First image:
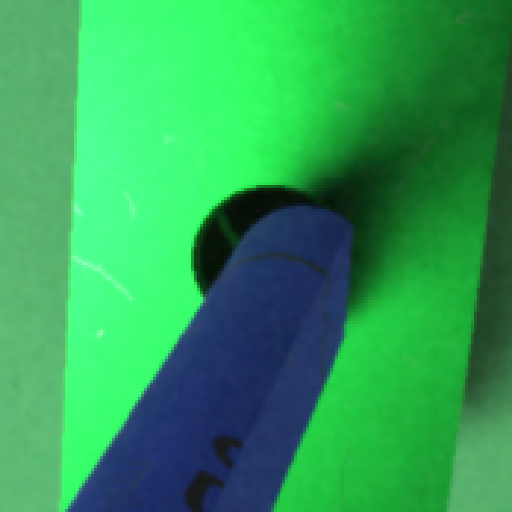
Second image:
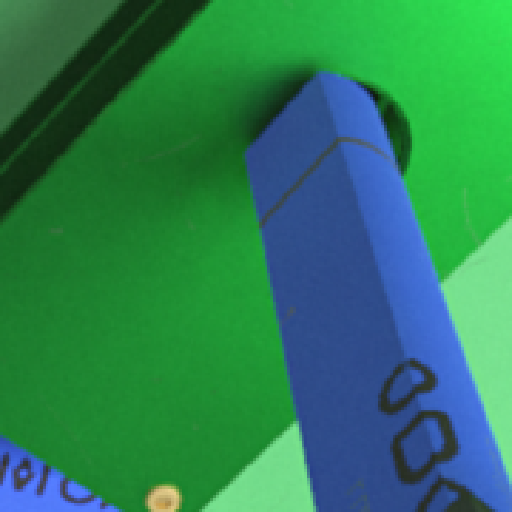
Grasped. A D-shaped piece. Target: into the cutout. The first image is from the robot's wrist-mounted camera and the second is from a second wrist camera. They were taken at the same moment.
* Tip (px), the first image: [307, 276]
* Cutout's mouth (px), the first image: [273, 263]
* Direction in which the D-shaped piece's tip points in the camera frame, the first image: [0.30, -0.30, 0.91]
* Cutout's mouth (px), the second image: [334, 146]
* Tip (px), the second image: [311, 134]
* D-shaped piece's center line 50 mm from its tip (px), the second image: [385, 400]
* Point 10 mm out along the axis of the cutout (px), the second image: [340, 183]
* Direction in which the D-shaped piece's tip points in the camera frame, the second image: [-0.21, -0.51, 0.83]
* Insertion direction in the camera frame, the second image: [-0.14, -0.44, 0.89]
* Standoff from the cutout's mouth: 2.5 mm
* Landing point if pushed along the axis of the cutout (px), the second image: [310, 125]
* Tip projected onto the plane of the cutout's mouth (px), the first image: [308, 267]
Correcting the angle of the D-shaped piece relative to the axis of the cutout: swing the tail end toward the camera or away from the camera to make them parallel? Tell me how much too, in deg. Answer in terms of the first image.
0.0°
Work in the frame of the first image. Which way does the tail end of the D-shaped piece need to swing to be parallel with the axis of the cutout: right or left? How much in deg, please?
Right, 6.5°
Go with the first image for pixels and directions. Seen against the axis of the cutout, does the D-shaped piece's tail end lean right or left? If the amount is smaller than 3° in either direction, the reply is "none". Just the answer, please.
Left
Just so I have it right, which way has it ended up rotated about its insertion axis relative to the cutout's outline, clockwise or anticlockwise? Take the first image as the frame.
Anticlockwise
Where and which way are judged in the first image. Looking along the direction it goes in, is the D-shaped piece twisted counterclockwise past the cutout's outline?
Yes.
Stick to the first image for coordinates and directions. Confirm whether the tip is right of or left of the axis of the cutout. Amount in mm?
Right, 4.0 mm
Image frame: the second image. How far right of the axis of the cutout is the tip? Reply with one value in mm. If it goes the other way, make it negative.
-2.4
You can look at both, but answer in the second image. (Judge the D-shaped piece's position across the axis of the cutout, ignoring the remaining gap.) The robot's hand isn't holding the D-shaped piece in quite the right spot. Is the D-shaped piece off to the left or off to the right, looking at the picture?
It's off to the left.
